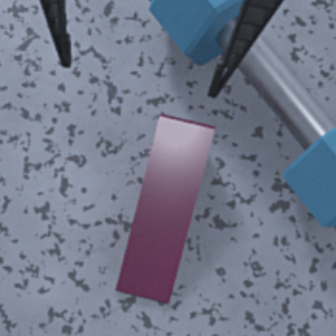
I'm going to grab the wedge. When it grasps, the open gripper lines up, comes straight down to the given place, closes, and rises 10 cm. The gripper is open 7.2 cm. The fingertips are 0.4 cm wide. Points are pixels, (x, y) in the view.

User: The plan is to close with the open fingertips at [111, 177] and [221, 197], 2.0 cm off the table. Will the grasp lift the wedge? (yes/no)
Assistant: yes
